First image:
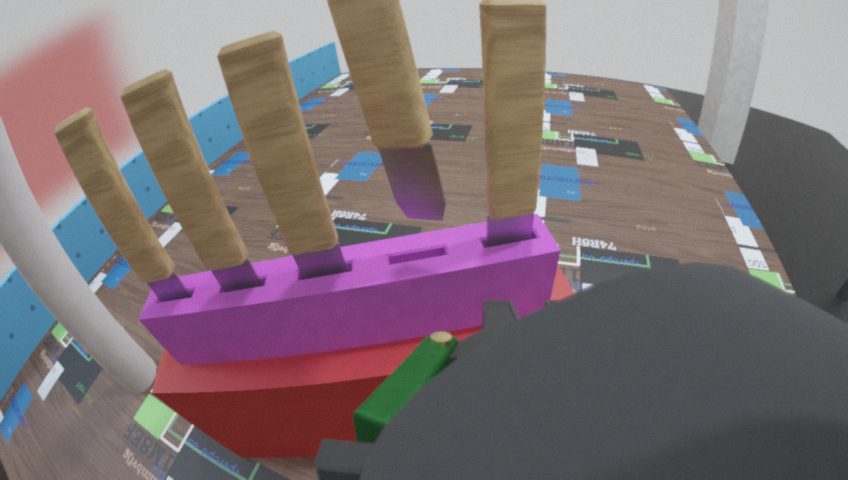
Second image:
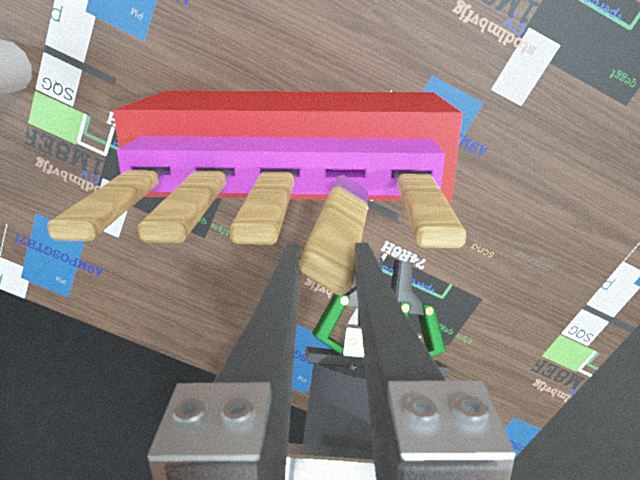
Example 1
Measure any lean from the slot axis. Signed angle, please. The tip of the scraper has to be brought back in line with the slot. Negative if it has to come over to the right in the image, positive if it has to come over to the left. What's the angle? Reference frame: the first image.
7°

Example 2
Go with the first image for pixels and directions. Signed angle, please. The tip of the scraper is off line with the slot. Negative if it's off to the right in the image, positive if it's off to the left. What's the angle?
-7°

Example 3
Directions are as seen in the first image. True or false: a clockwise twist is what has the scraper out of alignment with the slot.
True

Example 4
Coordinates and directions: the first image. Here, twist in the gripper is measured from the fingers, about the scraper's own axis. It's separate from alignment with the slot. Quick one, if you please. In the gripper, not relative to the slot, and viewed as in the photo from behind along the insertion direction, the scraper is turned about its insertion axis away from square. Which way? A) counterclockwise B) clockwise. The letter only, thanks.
B

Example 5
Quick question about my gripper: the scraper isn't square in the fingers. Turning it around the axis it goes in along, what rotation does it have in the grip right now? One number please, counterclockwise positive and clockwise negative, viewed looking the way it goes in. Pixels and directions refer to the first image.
-31°

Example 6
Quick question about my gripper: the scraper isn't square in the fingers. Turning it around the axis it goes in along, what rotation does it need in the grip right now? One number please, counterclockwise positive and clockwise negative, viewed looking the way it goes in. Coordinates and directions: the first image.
31°

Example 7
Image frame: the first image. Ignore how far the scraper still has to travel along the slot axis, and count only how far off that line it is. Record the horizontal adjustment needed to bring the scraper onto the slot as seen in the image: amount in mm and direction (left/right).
5 mm left

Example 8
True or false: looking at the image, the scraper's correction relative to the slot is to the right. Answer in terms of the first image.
False

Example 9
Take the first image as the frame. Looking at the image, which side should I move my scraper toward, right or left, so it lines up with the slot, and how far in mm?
Left, 5 mm
